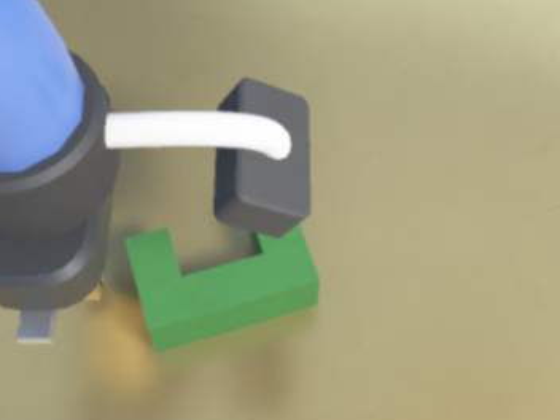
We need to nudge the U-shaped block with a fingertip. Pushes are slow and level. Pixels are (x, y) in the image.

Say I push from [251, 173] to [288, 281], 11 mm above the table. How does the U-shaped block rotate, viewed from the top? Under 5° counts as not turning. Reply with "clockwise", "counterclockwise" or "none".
clockwise
